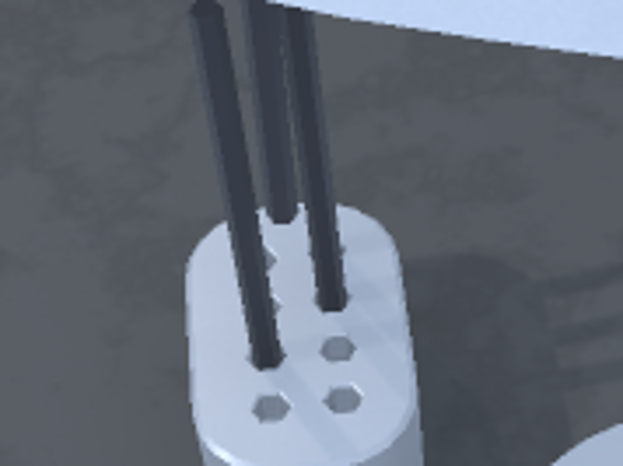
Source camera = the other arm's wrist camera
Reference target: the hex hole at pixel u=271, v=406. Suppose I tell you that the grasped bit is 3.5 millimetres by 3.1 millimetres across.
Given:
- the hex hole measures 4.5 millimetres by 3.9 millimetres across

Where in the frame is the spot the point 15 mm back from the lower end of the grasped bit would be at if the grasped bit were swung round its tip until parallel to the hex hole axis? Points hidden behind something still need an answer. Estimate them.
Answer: [267, 112]
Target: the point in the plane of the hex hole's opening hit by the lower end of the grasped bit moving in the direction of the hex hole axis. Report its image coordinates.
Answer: [305, 362]
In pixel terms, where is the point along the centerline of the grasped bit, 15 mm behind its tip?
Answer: [271, 111]
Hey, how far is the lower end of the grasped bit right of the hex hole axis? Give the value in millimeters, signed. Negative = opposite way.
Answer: +4.8
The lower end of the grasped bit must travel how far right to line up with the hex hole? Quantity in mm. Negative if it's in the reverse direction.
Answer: -4.8
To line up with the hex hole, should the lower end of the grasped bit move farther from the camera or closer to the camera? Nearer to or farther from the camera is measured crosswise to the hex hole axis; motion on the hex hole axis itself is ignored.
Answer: closer
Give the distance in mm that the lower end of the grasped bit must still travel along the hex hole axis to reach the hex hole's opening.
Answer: 25.2 mm
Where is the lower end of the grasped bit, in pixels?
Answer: [282, 215]
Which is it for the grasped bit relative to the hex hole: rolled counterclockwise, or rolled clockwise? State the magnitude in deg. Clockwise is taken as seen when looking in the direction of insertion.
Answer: Hard to tell from this view: probably between 16° clockwise and 19° counterclockwise. I'd look again from closer, or from another side.
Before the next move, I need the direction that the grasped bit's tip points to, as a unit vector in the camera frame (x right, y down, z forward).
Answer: [0.02, 0.60, 0.80]
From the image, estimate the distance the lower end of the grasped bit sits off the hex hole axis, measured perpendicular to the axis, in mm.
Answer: 7.5
